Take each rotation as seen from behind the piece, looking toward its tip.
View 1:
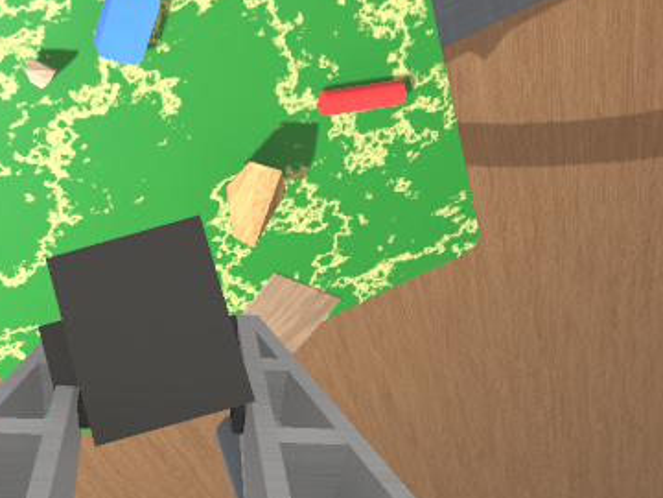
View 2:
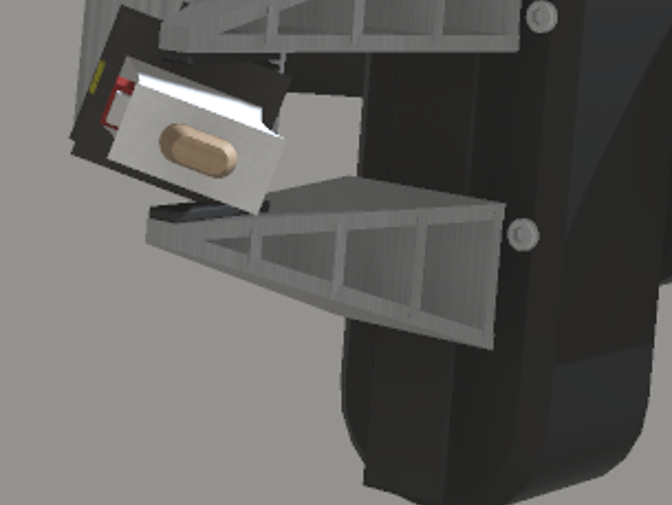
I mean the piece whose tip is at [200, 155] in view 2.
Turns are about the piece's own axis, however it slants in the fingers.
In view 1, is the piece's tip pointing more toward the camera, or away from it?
Away

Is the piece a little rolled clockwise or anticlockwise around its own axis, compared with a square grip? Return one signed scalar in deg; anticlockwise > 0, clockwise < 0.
17.3

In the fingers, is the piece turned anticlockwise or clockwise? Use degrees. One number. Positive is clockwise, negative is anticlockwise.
-17.3
